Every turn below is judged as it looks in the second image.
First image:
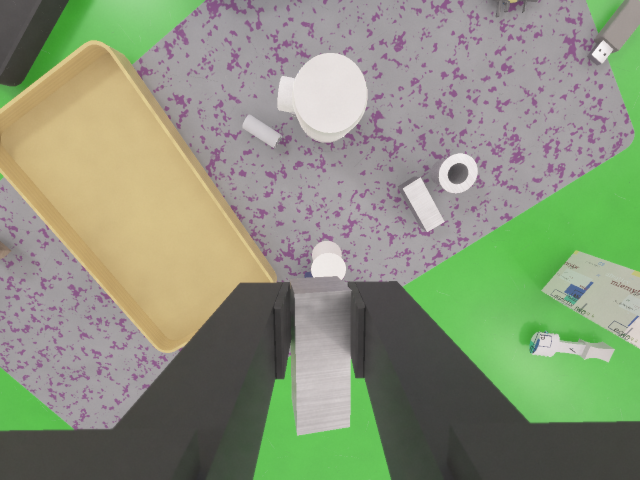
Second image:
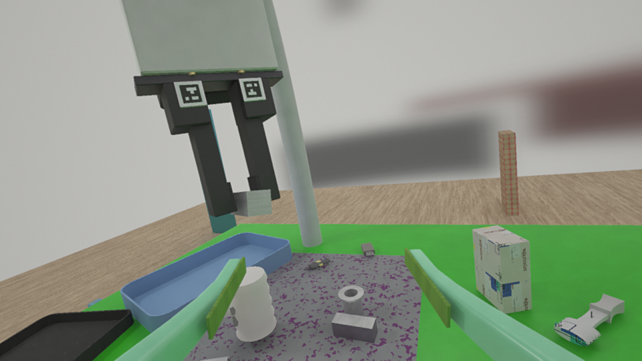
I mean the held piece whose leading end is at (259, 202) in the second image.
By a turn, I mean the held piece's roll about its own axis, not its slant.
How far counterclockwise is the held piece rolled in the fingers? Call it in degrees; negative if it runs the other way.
-10.5
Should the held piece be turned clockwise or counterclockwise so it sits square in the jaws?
counterclockwise
